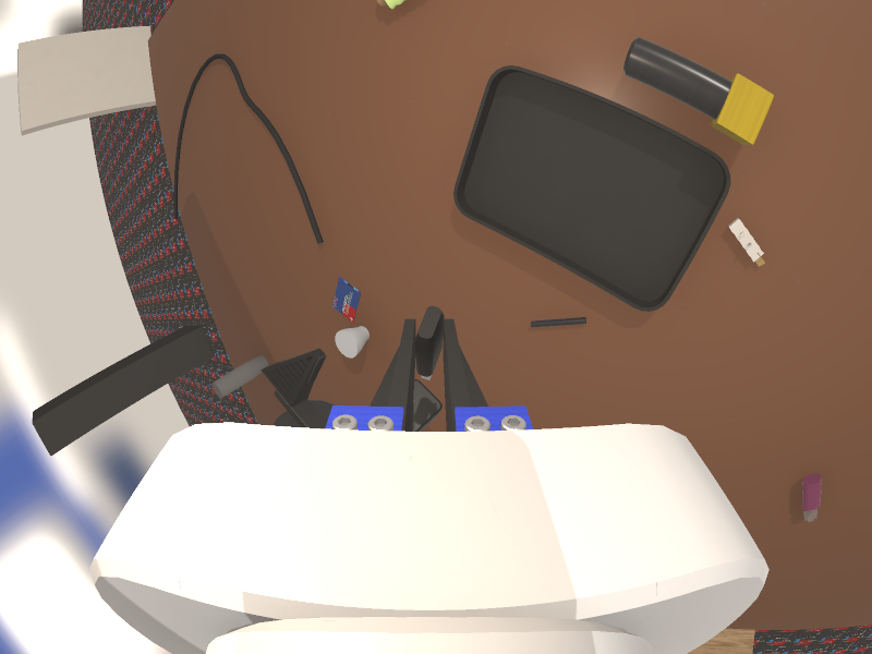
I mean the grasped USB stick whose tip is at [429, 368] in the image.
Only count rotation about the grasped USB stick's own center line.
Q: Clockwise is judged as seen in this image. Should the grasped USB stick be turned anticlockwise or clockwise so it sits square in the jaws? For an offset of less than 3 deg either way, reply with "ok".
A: anticlockwise
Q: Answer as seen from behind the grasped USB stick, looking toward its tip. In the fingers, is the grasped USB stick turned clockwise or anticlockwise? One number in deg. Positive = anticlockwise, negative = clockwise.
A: -19
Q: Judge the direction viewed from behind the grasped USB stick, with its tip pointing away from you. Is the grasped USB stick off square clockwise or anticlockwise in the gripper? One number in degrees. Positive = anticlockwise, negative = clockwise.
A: -19
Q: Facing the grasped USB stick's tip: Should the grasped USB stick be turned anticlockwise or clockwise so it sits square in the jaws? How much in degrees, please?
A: clockwise, 19 deg
